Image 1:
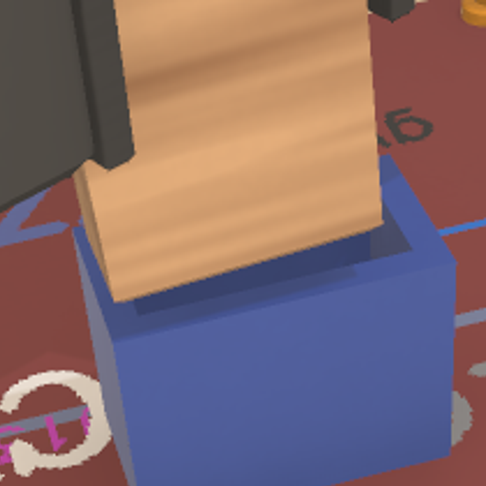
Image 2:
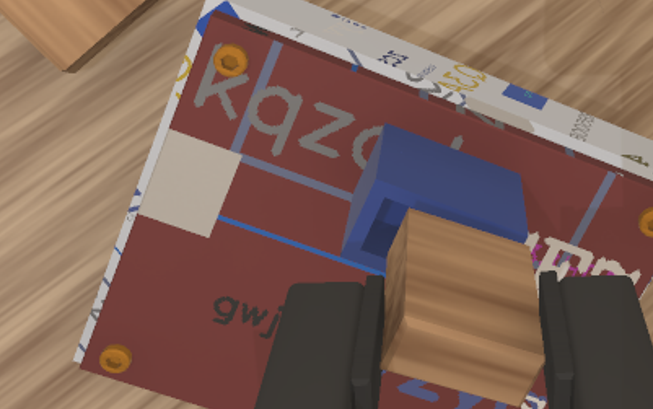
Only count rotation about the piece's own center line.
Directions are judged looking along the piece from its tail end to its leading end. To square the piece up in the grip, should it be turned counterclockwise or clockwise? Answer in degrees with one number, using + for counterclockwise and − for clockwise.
23

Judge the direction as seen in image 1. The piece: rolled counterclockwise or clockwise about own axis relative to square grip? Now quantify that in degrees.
clockwise, 23°

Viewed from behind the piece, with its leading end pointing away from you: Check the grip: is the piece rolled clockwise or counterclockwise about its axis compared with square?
clockwise

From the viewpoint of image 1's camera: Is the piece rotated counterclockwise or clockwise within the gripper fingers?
clockwise

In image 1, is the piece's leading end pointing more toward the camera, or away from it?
away
